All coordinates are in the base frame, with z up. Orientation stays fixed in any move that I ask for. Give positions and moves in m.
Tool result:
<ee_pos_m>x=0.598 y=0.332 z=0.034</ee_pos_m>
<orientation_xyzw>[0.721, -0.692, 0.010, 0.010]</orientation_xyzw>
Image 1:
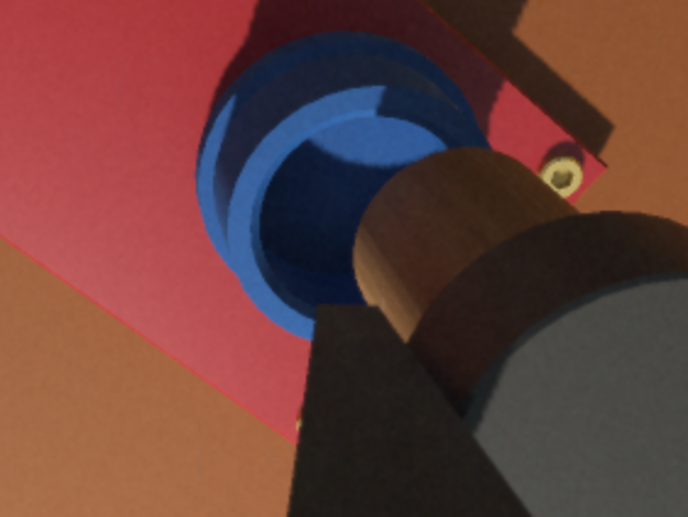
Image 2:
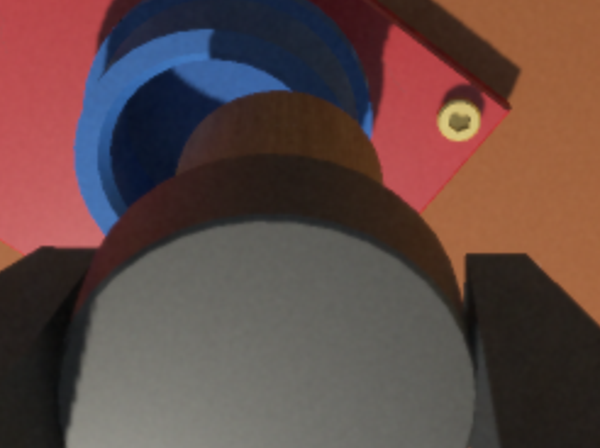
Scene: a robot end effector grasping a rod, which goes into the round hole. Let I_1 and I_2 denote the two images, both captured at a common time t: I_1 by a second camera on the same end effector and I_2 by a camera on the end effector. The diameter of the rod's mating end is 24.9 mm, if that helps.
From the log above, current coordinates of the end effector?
x=0.598 y=0.332 z=0.034
